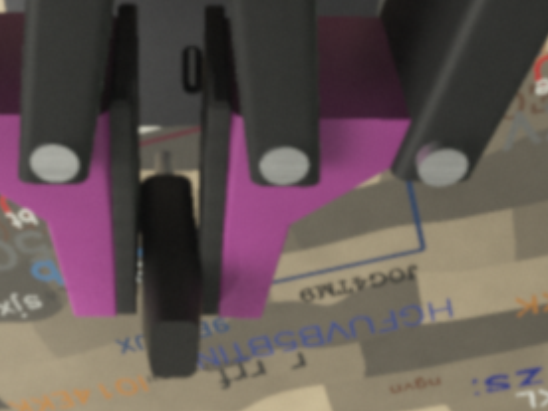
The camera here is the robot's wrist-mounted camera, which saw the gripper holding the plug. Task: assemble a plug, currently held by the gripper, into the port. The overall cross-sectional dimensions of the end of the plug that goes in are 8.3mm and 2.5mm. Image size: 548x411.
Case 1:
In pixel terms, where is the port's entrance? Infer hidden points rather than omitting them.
(192, 70)
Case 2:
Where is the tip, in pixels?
(164, 174)
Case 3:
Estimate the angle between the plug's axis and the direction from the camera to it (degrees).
36
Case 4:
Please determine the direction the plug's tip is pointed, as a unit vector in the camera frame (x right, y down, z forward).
[-0.05, -0.62, 0.79]
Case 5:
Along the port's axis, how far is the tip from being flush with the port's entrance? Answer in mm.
24 mm
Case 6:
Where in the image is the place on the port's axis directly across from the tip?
(194, 174)
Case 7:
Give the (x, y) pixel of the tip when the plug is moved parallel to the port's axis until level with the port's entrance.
(166, 70)
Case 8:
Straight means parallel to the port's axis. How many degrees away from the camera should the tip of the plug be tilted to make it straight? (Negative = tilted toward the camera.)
-4°
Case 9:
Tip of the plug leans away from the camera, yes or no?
Yes
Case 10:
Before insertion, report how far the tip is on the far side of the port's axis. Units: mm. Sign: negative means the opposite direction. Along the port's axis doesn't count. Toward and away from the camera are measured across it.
0
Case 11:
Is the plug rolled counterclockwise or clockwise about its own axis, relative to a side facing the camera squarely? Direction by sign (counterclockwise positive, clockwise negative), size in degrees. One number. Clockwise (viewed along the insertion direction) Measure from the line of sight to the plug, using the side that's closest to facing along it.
-3
